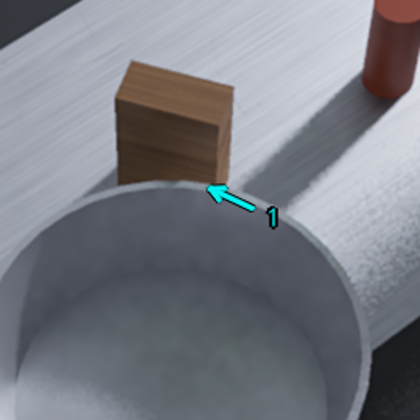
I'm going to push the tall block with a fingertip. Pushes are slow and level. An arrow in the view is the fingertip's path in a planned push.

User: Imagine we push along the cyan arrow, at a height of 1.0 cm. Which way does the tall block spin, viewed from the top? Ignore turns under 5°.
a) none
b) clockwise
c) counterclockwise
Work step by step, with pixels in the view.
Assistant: The push goes from [252, 208] to [210, 188].
In the view, it goes mostly left.
The center of mass is at [173, 139]. Projected to the push's height, it's at [173, 171].
The push's line passes through the center of mass.
Pushing left, through the center of mass, slides it with almost no turn.
Answer: a
